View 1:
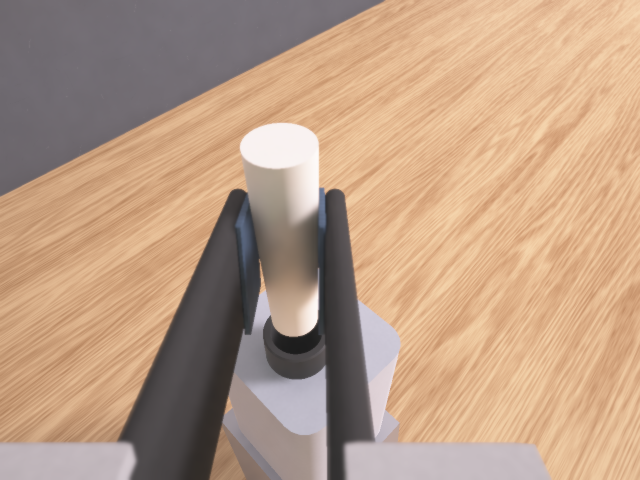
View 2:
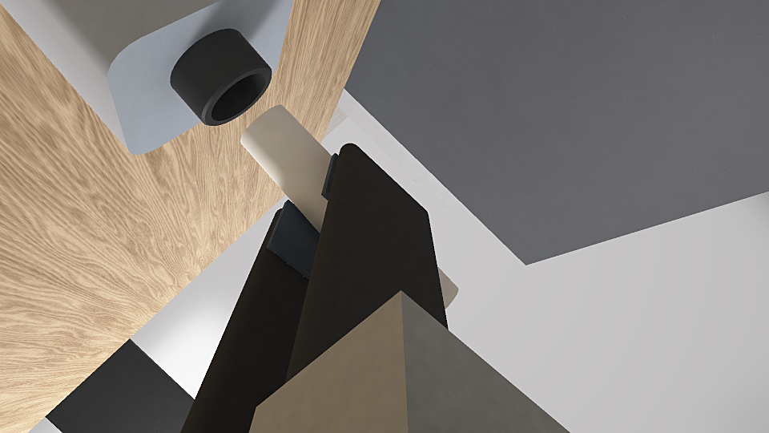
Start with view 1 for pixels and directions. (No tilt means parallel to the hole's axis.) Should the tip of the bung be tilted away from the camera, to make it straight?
Yes
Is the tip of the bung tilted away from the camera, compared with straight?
No
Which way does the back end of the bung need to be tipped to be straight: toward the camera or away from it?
The back end needs to be tipped toward the camera.
